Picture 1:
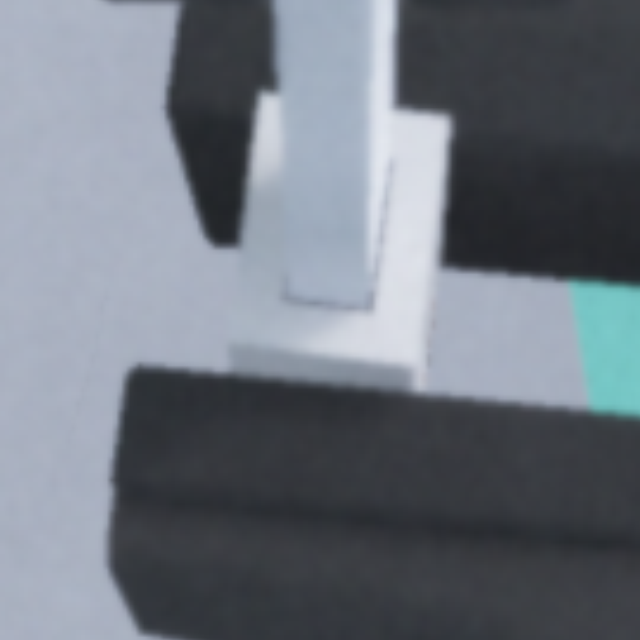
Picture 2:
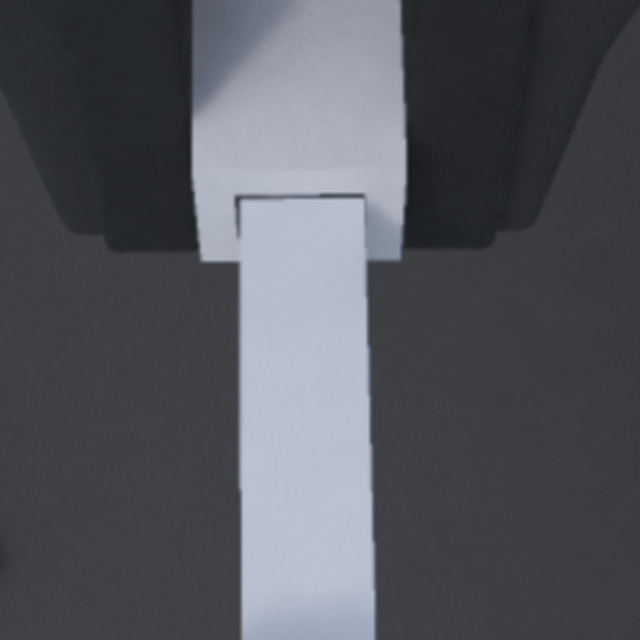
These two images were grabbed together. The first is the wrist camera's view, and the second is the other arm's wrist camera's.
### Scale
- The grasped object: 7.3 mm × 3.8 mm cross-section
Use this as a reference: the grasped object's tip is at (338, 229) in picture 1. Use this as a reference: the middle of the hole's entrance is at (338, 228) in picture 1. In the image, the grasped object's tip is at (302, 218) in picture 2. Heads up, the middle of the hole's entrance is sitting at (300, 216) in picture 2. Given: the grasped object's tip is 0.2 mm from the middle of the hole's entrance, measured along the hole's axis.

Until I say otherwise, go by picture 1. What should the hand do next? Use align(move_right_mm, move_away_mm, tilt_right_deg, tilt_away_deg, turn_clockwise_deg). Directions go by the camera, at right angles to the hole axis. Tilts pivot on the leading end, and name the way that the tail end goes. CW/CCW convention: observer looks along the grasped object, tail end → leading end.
align(0.0, 0.1, 0, 0, 0)
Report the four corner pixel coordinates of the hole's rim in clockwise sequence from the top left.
(303, 145), (394, 157), (373, 313), (282, 301)
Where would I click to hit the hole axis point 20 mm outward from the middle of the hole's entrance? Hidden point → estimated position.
(336, 38)
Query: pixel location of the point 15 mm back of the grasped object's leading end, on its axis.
(337, 90)
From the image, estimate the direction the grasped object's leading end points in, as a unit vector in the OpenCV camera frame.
[-0.04, 0.18, 0.98]
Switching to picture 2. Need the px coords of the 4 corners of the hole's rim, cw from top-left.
(233, 194), (365, 193), (364, 237), (237, 238)
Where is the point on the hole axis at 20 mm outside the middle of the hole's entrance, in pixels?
(305, 520)
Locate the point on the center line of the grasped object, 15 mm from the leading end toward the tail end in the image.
(305, 443)
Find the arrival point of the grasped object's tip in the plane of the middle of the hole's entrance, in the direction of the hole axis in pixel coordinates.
(302, 216)
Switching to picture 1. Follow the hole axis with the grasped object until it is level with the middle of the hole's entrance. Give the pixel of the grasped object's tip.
(338, 231)
